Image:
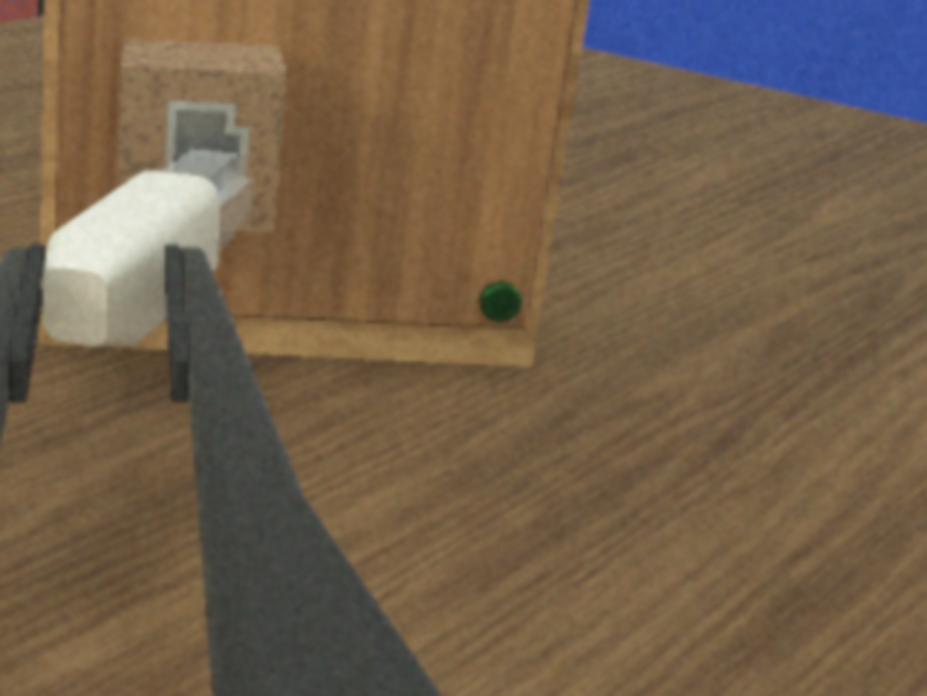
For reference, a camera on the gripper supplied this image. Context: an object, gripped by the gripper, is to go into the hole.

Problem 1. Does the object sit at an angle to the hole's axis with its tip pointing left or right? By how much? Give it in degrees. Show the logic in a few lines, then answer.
Tip at (214, 191)
30 mm back along its center line: (131, 259)
If it were straight, that would be at (221, 272)
The difference has a component of 88.6 px left
At about 8.36 px/mm, that's 88.6 / 8.36 = 10.6 mm
Its tail end leans asin(10.6 / 30) = 21° that way, so its tip points right
Answer: 21 deg right

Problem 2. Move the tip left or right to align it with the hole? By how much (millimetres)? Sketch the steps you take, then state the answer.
Tip at (214, 191), hole at (199, 151)
Gap along the axis ≈ 12.2 mm
Pushed straight in, it lands at (212, 164)
Its miss has a component of 12.6 px right
Scale that way ≈ 6.89 px/mm
Offset = 12.6 / 6.89 = 1.8 mm
Answer: 1.8 mm left

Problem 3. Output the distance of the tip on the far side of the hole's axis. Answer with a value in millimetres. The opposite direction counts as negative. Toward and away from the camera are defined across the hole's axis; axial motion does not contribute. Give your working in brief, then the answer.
Tip at (214, 191), hole at (199, 151)
Gap along the axis ≈ 12.2 mm
Pushed straight in, it lands at (212, 164)
Its miss has a component of 14.4 px to the far side
Scale that way ≈ 6.59 px/mm
Offset = 14.4 / 6.59 = 2.2 mm
Answer: 2.2

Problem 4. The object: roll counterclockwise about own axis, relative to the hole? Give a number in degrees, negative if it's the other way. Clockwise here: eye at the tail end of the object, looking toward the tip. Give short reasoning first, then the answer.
Across its tip, its midline runs from (214, 231) to (215, 151)
Matched to the hole, that would run from (212, 231) to (217, 151)
So it's rolled about 3° counterclockwise
Answer: 3

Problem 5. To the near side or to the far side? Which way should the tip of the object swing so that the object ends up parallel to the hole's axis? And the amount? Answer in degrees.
3 deg to the near side
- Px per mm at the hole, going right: 6.9
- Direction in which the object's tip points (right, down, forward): [0.38, -0.33, 0.86]
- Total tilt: 21 deg
